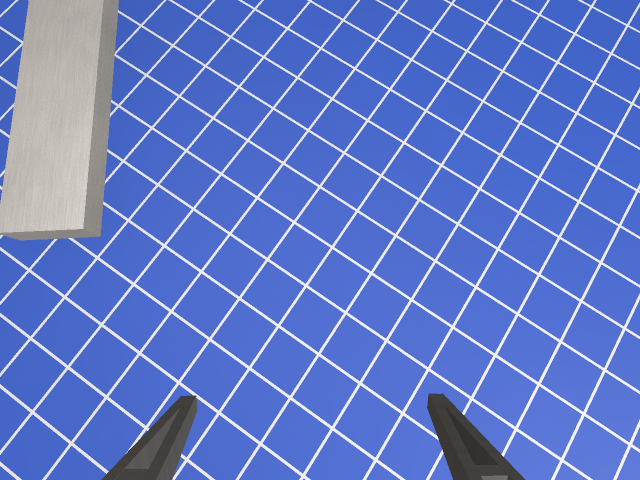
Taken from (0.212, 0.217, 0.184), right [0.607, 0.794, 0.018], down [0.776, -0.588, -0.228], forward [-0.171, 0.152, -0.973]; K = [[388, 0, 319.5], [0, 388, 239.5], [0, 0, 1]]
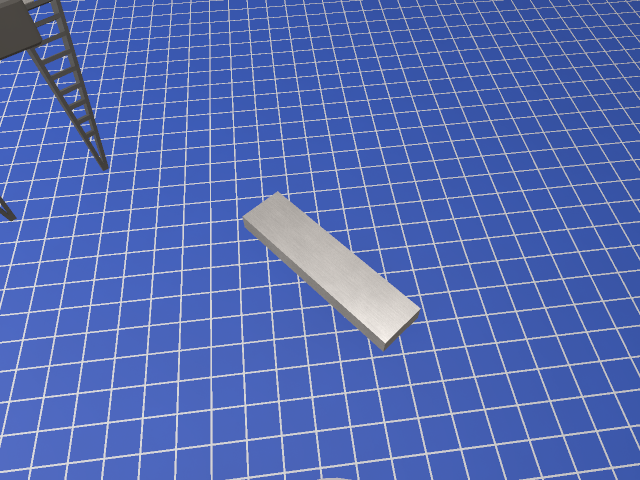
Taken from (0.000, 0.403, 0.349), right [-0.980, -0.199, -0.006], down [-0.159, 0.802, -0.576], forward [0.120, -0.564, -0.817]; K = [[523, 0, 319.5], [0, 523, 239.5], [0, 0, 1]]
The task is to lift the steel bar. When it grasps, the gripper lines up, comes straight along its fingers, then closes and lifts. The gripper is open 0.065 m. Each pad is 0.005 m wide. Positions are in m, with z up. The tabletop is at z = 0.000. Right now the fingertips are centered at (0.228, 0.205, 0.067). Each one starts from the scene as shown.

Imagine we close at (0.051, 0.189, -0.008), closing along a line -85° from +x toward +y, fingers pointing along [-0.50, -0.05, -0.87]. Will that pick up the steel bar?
No.

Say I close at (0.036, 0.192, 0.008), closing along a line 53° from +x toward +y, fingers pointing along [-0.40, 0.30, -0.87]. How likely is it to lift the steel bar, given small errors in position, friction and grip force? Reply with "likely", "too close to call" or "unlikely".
likely

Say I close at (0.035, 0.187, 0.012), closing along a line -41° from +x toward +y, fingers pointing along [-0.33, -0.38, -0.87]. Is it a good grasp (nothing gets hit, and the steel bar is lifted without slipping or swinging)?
No

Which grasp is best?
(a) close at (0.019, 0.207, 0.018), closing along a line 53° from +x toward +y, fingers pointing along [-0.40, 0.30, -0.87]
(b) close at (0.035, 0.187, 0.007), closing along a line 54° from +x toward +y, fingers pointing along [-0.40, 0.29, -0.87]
(b)

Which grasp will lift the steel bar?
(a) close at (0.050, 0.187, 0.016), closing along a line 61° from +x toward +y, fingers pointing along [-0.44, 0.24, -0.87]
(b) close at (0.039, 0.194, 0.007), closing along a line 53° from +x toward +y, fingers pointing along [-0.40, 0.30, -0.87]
(b)

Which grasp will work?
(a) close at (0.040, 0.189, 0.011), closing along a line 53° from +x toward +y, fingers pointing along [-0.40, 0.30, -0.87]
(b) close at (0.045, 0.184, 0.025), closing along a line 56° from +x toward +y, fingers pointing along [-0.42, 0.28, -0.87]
(a)

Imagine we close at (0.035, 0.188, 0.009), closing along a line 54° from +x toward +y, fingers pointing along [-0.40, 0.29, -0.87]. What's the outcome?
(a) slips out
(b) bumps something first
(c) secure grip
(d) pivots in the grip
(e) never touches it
c

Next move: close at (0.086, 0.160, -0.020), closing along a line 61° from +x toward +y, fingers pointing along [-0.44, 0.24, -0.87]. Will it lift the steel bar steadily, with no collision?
No.
